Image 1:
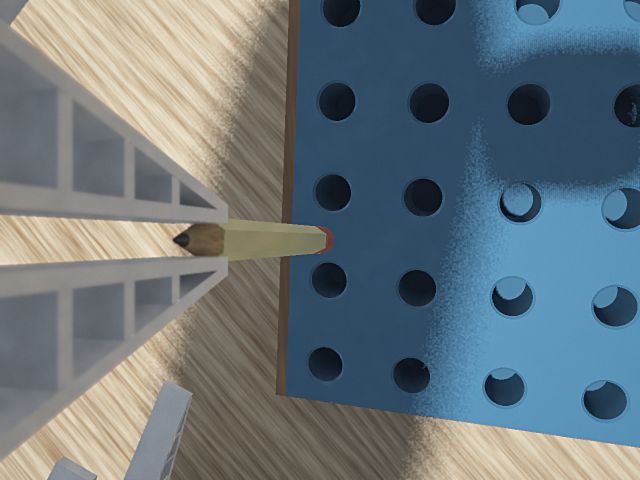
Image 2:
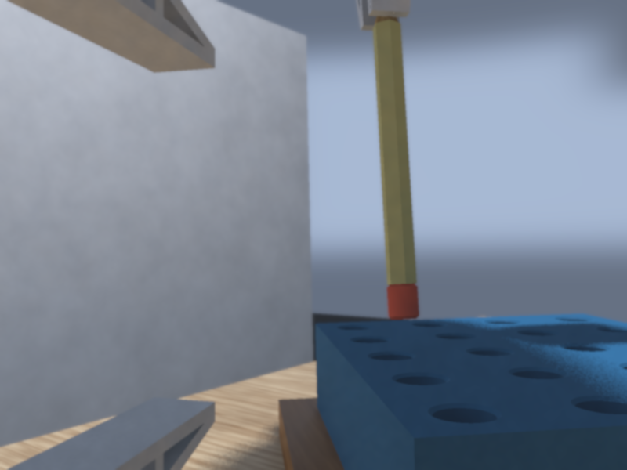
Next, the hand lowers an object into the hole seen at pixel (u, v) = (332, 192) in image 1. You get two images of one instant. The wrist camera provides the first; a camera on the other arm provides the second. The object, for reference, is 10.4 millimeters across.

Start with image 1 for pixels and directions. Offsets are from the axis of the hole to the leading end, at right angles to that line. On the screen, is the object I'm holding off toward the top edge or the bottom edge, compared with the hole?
bottom

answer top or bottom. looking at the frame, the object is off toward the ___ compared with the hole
bottom

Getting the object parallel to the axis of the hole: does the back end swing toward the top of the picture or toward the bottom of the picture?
Down

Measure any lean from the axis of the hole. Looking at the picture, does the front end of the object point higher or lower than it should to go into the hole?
lower
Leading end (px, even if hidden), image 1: [322, 239]
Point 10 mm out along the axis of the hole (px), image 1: [326, 193]
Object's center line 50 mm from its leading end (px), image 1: [281, 239]
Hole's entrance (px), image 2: [391, 355]
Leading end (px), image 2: [404, 319]
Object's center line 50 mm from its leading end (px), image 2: [395, 173]
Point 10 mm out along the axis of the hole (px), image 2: [390, 328]
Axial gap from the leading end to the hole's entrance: 15.7 mm
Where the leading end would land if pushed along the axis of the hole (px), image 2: [405, 365]
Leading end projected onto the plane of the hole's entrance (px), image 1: [331, 235]

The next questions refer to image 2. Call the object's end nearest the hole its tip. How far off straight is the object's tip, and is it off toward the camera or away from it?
6.1°, toward the camera

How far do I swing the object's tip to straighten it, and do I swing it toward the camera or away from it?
6.1°, away from the camera

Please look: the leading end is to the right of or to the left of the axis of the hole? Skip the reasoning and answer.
Right

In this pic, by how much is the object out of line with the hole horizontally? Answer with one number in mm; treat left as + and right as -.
-4.7 mm
